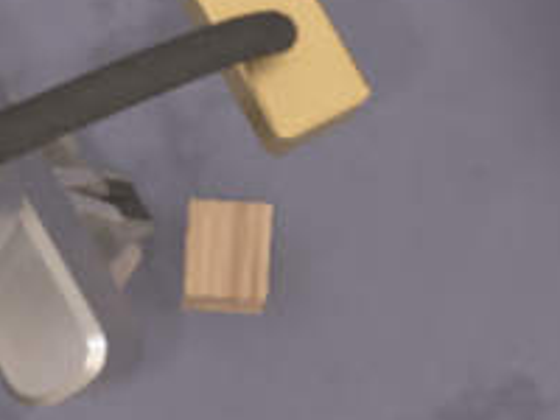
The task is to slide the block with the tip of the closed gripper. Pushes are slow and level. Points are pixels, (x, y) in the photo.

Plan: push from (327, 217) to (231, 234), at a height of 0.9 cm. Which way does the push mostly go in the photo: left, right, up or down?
left

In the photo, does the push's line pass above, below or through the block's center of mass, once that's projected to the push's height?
Above it

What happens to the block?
It slides, and turns counterclockwise by about 50° (seen from above).
